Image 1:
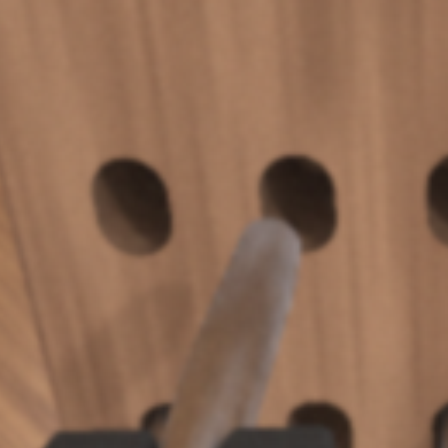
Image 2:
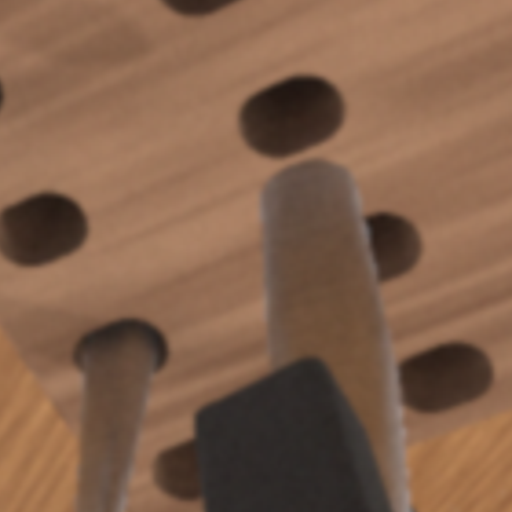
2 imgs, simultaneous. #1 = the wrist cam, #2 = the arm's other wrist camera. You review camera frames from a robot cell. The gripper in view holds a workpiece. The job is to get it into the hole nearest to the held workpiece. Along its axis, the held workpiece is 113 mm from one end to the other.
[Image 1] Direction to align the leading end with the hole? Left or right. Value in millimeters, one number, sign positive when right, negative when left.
1.5

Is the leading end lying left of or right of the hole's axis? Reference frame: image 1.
Left
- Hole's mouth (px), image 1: [298, 205]
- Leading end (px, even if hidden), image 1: [273, 248]
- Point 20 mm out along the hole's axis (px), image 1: [281, 263]
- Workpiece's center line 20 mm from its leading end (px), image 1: [248, 319]
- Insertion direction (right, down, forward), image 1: [-0.01, -0.52, 0.85]
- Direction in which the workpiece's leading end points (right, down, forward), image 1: [0.01, -0.51, 0.86]
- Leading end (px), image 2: [305, 177]
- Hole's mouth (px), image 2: [291, 116]
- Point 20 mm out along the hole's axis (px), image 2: [300, 195]
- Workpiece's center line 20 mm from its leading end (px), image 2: [319, 276]
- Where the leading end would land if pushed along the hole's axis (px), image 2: [296, 106]
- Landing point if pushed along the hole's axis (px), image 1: [290, 196]

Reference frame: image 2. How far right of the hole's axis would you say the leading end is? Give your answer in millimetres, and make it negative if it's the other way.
0.9
